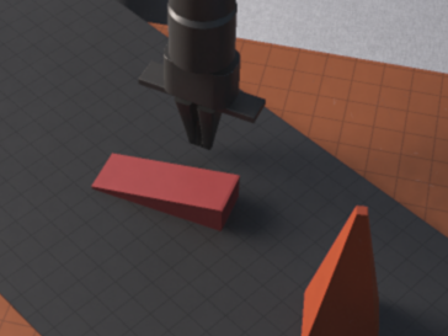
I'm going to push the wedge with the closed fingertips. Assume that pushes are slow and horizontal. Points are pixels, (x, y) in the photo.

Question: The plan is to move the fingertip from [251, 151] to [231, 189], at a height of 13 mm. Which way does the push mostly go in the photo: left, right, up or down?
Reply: down

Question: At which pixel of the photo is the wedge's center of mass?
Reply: [181, 190]

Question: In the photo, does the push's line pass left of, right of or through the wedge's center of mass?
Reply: Right of it

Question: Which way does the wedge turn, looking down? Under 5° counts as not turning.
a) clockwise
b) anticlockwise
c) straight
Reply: a
